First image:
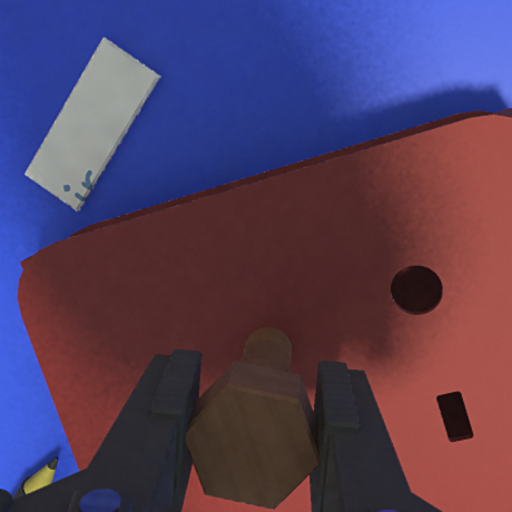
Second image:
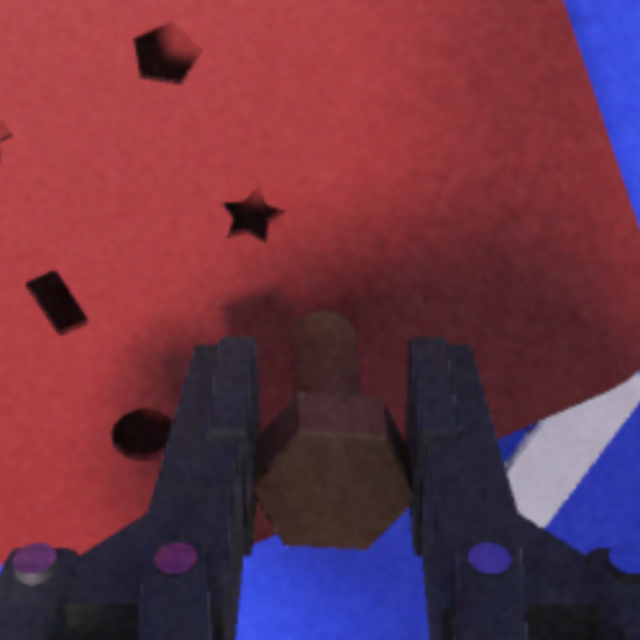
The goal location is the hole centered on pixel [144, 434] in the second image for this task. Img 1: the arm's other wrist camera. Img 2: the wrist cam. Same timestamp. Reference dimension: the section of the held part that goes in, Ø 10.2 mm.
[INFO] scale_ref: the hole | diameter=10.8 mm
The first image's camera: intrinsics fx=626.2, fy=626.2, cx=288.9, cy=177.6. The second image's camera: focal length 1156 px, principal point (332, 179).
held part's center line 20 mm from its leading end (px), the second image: (328, 412)
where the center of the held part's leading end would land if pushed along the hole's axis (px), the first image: (268, 346)
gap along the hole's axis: 0.6 mm
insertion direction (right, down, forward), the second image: [-0.15, -0.44, 0.88]
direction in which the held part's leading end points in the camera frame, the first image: [0.04, -0.16, 0.99]

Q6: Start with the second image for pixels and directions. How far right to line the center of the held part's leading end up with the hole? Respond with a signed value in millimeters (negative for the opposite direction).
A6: -30.8
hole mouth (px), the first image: (416, 290)
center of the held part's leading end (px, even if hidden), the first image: (268, 348)
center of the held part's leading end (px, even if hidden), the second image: (322, 335)
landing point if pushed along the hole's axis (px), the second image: (322, 333)
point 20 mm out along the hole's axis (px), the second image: (144, 519)

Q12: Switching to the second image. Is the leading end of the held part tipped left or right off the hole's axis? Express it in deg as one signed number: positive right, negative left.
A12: 5.7

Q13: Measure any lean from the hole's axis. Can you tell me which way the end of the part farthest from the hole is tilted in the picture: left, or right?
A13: Left
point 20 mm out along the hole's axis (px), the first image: (423, 327)
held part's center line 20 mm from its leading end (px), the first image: (260, 394)

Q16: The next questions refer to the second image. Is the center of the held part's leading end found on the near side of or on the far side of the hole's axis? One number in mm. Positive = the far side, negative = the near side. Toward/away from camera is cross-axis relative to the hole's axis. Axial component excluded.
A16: -15.4

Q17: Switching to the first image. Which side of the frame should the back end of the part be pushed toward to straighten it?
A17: Left

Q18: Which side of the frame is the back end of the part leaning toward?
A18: Right

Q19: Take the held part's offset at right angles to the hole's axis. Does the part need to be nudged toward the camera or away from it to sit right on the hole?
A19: Toward it

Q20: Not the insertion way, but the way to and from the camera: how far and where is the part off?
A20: 18.6 mm too far from the camera
